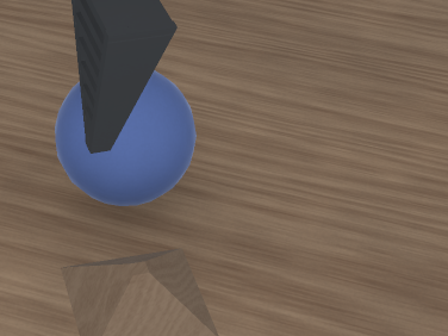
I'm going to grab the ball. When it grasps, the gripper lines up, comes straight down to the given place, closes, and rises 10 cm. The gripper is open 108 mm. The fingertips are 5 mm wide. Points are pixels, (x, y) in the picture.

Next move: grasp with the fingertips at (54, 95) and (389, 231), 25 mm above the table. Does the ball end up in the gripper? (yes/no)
yes
